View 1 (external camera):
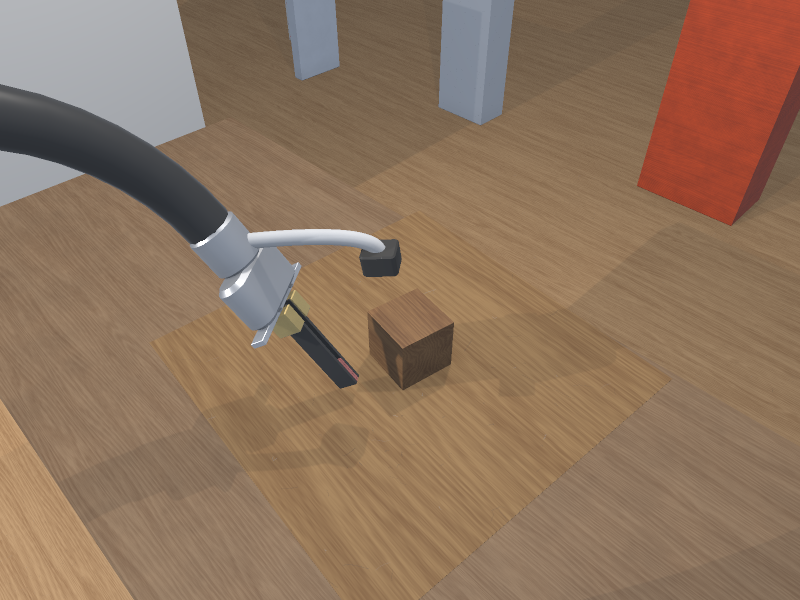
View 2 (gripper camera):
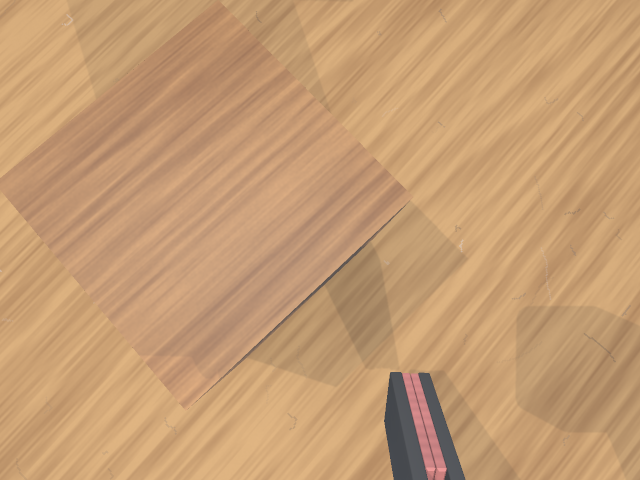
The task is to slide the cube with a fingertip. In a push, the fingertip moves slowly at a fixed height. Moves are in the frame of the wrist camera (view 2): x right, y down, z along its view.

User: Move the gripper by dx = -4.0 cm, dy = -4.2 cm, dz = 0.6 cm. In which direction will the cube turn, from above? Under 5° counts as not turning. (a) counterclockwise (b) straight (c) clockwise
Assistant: b
